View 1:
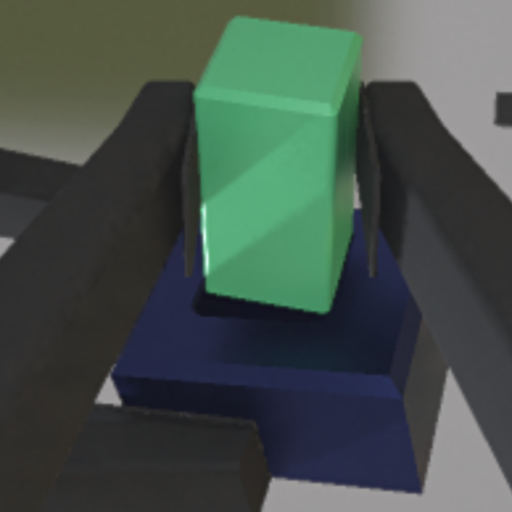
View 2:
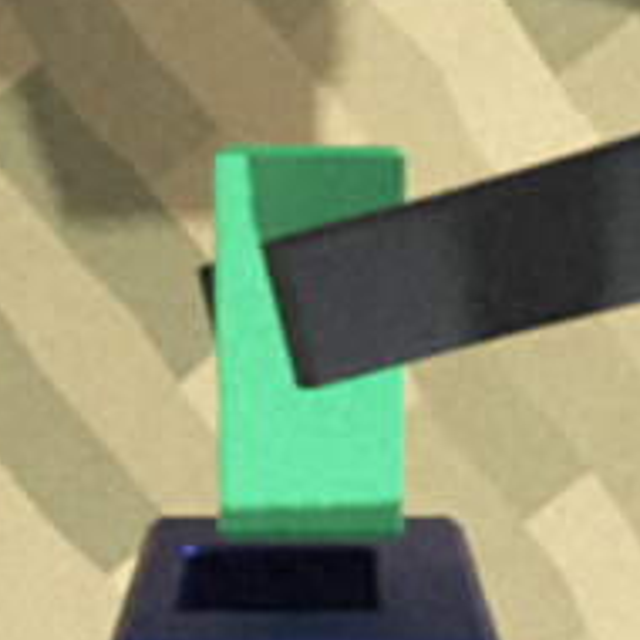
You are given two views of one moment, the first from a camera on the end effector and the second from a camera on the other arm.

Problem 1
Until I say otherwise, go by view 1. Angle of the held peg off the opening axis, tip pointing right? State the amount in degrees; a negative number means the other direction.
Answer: -11

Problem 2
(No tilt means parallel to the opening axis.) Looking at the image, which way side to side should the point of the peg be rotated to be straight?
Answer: Right

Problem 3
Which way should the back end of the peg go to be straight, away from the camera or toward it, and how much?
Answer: Away from the camera, 5 degrees.

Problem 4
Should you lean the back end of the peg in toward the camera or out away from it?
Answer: away

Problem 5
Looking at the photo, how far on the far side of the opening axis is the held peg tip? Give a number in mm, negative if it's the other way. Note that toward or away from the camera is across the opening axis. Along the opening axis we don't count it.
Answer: -4.3

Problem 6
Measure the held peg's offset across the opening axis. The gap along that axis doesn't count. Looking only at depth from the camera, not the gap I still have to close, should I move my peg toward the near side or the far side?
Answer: Toward the far side.

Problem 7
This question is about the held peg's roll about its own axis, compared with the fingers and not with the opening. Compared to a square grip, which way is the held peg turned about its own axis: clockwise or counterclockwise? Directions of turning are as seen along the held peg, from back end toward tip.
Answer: clockwise
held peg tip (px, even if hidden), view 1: (280, 263)
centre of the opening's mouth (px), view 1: (274, 267)
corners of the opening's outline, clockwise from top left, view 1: (231, 221), (355, 224), (323, 320), (190, 312)
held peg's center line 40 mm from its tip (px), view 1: (280, 60)
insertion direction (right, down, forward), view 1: [0.21, 0.78, 0.59]
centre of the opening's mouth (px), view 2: (279, 576)
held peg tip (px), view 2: (308, 532)
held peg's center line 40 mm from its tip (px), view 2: (307, 162)
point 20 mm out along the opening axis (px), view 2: (277, 401)
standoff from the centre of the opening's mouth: 4.2 mm
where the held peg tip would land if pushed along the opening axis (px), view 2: (308, 568)
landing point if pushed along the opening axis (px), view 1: (285, 282)
